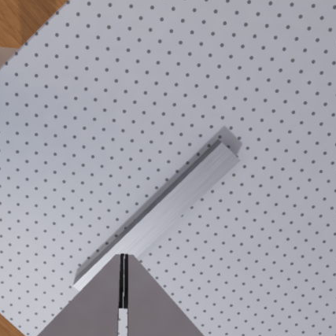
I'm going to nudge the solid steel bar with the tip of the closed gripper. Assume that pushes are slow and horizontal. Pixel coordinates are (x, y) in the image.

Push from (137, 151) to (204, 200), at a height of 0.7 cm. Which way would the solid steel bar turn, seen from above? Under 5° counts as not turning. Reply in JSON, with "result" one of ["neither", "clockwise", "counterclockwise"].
{"result": "clockwise"}
